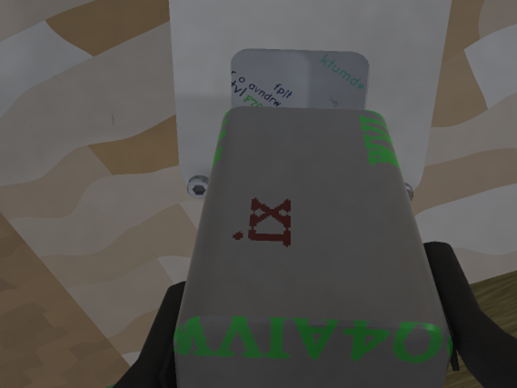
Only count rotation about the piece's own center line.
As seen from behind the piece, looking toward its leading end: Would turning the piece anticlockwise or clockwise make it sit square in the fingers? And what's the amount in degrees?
14° anticlockwise
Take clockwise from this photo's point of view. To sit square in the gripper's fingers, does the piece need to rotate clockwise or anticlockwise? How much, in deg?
14° anticlockwise
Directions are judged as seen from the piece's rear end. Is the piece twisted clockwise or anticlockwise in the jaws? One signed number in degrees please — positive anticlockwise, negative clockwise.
-14
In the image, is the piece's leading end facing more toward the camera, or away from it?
Away
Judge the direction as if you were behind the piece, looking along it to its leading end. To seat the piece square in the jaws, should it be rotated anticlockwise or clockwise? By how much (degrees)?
14° anticlockwise
